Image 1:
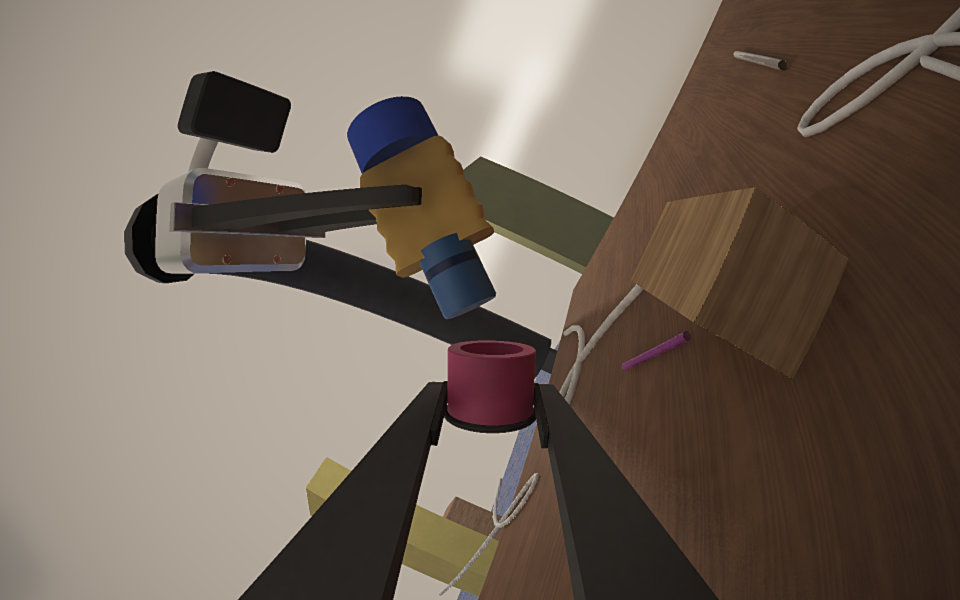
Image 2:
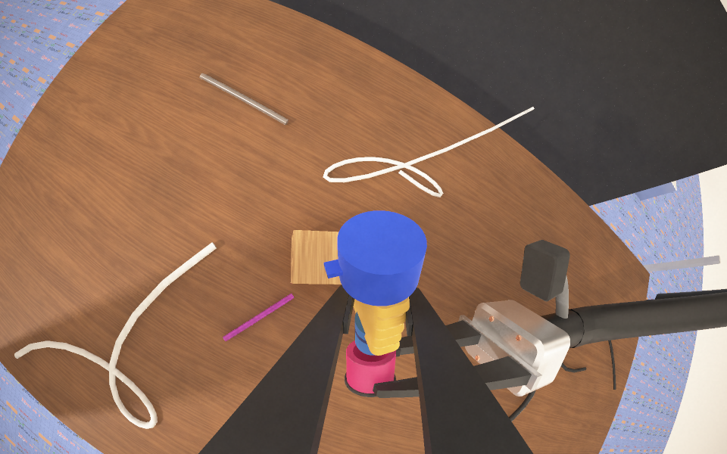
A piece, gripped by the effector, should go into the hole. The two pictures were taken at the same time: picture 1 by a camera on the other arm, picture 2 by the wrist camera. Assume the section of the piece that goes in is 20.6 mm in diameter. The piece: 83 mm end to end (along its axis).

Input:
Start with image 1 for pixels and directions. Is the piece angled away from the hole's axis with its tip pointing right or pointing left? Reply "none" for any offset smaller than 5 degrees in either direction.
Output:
Right
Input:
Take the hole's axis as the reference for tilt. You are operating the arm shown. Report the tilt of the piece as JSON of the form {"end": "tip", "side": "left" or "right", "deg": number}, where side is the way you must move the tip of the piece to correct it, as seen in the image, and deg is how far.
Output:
{"end": "tip", "side": "left", "deg": 26.2}
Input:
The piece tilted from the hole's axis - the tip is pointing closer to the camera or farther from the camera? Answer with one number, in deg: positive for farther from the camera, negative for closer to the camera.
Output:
-10.8
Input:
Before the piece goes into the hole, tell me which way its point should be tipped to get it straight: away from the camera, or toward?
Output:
Away
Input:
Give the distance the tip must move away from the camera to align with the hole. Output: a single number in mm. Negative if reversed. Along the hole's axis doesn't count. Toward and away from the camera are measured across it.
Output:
-3
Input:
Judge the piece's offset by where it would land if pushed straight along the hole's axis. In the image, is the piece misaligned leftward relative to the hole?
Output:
Yes
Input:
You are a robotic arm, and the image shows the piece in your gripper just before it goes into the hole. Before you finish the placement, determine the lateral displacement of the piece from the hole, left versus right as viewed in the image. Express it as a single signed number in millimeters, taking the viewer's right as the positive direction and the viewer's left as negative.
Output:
-8 mm
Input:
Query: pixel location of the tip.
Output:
(471, 307)
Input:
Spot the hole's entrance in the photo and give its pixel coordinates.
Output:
(491, 348)
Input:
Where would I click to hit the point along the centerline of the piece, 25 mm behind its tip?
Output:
(442, 245)
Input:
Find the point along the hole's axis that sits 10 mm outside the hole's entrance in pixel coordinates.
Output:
(492, 320)
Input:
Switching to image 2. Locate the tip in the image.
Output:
(372, 340)
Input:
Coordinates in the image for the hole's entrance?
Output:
(371, 350)
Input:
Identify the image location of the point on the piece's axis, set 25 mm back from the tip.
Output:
(374, 318)
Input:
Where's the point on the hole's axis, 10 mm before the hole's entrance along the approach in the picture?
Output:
(371, 337)
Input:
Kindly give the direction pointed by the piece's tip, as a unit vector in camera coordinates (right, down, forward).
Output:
[-0.01, 0.72, 0.69]
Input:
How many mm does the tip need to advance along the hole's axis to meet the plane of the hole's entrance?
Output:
14 mm
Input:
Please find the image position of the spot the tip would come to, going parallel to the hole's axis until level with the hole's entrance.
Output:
(372, 358)
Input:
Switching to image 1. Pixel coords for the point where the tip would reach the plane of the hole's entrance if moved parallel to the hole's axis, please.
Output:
(470, 346)
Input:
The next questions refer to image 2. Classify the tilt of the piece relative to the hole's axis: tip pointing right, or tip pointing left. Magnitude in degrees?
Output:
1.7 degrees left
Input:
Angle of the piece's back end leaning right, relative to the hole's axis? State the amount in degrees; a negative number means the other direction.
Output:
1.7
